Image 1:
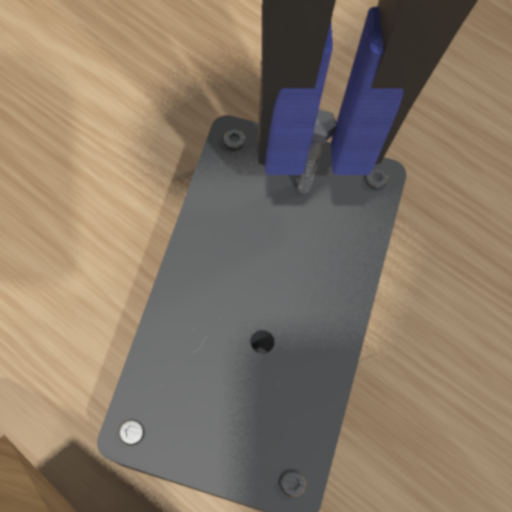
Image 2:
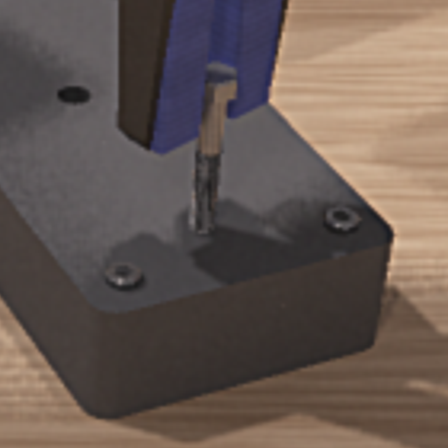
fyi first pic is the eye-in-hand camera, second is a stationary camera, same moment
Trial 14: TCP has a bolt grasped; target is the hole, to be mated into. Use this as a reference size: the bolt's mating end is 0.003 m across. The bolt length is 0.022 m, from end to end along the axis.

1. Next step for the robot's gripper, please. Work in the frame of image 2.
Move the bolt 17.1 mm left and 27.5 mm away from the camera. Then guide it straight in.
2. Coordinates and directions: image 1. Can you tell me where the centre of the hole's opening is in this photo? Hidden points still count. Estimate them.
(262, 341)
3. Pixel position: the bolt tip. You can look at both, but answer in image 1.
(303, 186)
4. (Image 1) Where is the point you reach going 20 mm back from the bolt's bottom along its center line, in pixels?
(320, 127)
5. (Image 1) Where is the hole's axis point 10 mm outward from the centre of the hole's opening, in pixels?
(265, 326)
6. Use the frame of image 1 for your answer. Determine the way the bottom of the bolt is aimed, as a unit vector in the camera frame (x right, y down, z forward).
[-0.03, 0.29, 0.96]
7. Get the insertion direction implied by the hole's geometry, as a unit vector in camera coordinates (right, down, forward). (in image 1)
[0.00, 0.29, 0.96]
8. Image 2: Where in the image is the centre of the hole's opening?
(74, 95)
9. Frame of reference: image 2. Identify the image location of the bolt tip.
(201, 227)
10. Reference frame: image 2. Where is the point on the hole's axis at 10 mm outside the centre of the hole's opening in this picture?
(78, 28)
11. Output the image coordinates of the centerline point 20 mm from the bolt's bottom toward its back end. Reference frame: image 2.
(215, 86)
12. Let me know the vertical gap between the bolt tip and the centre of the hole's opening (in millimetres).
0.2 mm
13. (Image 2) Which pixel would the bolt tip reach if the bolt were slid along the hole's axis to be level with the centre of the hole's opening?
(201, 228)
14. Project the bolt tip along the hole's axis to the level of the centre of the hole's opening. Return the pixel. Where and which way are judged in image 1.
(303, 186)
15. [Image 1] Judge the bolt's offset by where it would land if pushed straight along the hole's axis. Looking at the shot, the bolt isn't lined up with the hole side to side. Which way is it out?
Right
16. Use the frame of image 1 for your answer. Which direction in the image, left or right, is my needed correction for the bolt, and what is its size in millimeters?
Left, 0.8 mm
